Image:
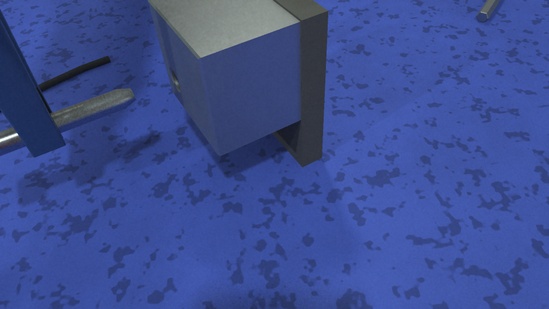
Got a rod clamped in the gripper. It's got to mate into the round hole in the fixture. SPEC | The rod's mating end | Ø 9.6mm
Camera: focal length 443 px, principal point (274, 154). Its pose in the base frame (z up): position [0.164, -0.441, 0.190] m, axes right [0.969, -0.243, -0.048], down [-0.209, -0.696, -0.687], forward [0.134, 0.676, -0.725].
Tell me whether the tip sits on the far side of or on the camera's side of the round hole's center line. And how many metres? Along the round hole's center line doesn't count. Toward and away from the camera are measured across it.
Can't tell exactly from this view: somewhere between 0.0030 m to the camera's side and 0.0080 m to the far side. A closer look or another angle would help.
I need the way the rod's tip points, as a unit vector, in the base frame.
[0.96, 0.29, 0.00]
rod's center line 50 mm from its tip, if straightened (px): (20, 136)
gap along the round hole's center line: 0.0208 m
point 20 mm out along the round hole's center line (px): (135, 95)
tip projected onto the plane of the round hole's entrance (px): (174, 78)
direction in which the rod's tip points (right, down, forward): [0.86, -0.40, 0.32]
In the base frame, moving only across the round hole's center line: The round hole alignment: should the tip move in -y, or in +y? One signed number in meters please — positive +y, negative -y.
0.0000
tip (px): (133, 94)
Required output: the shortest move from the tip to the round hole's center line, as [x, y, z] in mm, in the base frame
[0.0, 0.0, -0.8]
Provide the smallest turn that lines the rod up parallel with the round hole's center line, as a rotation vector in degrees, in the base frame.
[0, 0, 0]
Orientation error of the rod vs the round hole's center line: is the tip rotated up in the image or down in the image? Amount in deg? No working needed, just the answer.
0°
